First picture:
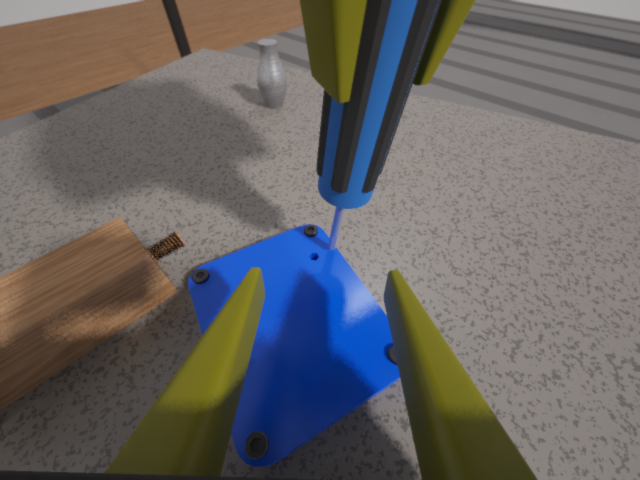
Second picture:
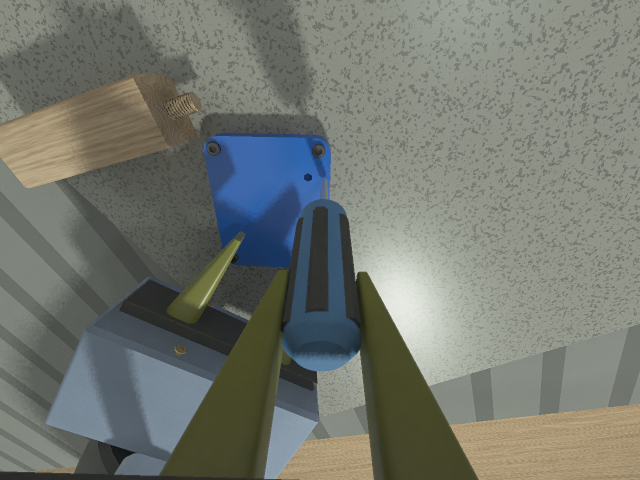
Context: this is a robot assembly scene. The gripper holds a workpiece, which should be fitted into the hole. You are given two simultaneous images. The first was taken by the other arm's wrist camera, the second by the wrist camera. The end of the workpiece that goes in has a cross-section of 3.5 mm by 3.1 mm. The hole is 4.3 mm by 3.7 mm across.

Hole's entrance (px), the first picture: [314, 256]
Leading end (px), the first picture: [332, 246]
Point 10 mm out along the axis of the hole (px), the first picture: [313, 241]
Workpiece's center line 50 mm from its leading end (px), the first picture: [354, 147]
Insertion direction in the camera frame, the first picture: [-0.01, 0.63, 0.78]
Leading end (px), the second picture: [324, 181]
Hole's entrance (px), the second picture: [307, 177]
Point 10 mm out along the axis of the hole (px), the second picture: [305, 184]
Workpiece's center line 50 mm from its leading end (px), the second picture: [323, 244]
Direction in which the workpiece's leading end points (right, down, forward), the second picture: [0.02, -0.59, 0.81]
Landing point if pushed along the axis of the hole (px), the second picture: [324, 179]
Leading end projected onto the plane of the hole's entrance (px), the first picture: [331, 250]

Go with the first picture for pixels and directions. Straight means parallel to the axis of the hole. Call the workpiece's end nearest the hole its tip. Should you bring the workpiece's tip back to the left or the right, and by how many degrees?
The right, 5°

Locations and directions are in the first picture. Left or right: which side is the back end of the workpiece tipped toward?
Right

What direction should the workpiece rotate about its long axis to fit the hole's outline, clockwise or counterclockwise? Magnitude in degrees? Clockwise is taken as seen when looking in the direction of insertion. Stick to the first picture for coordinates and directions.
Hard to tell from this view: somewhere between 21° clockwise and 13° counterclockwise. A closer look or another angle would help.

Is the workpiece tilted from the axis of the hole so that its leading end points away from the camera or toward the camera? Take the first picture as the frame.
Away

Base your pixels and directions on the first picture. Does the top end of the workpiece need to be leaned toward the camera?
No

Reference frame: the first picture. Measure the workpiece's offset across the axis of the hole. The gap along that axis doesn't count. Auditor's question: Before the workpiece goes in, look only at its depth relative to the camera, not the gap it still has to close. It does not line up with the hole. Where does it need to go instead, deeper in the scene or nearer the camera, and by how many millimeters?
Nearer the camera, 3 mm

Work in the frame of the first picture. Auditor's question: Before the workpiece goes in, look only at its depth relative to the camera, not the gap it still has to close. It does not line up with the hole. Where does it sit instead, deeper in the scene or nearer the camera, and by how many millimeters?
Deeper in the scene, 3 mm

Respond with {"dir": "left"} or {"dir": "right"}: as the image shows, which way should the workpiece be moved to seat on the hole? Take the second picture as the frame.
{"dir": "left"}

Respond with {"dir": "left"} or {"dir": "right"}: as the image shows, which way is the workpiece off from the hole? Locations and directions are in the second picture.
{"dir": "right"}
